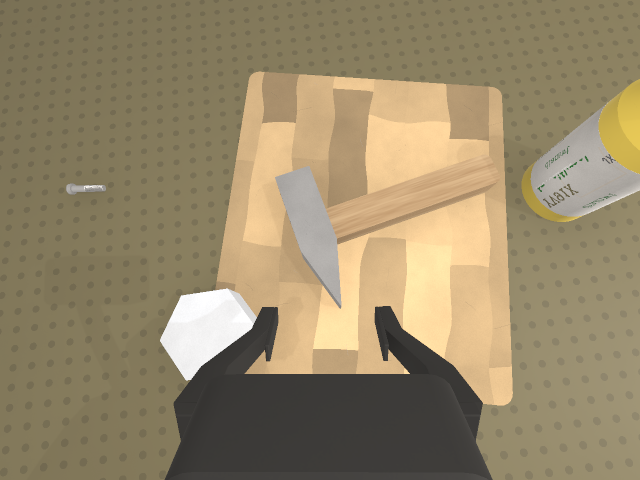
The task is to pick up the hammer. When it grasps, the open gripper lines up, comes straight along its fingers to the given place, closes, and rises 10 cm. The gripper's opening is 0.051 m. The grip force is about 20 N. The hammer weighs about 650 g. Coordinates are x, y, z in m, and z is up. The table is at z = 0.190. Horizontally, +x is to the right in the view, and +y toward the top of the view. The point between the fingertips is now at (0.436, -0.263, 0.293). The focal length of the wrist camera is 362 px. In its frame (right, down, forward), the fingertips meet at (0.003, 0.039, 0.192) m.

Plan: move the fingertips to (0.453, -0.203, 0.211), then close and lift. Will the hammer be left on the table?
Yes.

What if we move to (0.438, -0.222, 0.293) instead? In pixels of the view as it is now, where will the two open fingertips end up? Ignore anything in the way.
(283, 239) and (375, 238)

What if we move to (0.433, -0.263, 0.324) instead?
(262, 310) and (376, 310)

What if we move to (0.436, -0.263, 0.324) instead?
(269, 310) and (383, 310)

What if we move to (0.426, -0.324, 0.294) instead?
(253, 442) and (358, 442)

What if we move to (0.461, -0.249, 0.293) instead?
(324, 288) and (419, 287)

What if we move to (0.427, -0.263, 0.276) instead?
(266, 314) and (354, 314)

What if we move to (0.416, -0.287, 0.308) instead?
(231, 365) and (338, 365)

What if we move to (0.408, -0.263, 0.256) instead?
(242, 316) and (322, 316)
